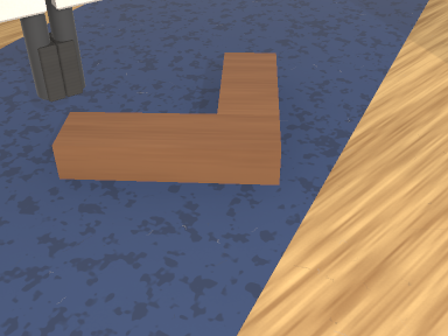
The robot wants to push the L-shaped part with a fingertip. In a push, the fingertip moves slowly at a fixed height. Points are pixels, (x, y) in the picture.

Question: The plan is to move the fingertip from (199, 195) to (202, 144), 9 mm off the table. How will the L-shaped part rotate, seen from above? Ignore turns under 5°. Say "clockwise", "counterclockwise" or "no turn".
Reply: no turn
